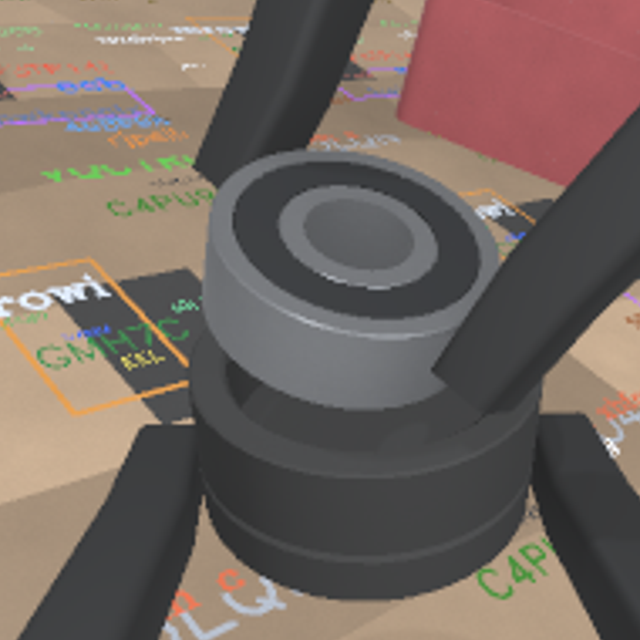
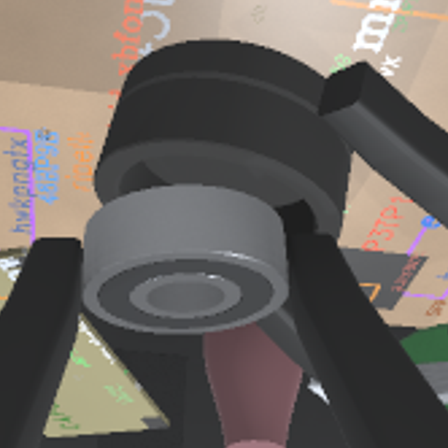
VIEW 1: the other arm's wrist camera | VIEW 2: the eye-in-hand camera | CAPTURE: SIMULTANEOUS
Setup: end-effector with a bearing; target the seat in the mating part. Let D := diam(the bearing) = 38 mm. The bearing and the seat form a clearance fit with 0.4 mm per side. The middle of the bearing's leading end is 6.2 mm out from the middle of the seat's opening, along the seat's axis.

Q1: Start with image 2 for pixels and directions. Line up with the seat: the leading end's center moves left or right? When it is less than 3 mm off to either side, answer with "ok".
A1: right
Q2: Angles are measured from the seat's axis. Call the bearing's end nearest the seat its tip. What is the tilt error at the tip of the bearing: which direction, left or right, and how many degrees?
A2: Left, 14°
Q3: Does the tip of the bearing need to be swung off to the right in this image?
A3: Yes.
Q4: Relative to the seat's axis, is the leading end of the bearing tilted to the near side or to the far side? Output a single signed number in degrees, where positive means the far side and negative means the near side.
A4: 3
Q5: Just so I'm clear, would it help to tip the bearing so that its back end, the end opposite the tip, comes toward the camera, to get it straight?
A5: No
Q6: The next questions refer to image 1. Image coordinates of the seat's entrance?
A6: (366, 357)
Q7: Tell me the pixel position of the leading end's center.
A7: (342, 306)
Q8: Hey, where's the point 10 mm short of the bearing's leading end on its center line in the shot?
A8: (355, 249)
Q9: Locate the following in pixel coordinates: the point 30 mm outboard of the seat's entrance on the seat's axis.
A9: (366, 152)
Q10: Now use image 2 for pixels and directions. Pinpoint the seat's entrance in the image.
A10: (214, 213)
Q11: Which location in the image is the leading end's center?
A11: (184, 236)
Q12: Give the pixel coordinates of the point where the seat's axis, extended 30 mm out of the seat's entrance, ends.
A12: (180, 359)
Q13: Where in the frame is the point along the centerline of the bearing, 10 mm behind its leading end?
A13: (185, 284)
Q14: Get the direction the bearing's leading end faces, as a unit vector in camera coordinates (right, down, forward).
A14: [-0.04, -0.86, 0.50]
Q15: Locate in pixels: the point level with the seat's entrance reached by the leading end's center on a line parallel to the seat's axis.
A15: (191, 208)
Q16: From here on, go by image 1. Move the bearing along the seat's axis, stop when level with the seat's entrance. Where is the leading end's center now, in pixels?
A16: (343, 343)
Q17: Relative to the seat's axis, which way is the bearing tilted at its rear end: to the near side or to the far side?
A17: near side
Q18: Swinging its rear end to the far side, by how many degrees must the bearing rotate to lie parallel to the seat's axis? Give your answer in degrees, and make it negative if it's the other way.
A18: 9
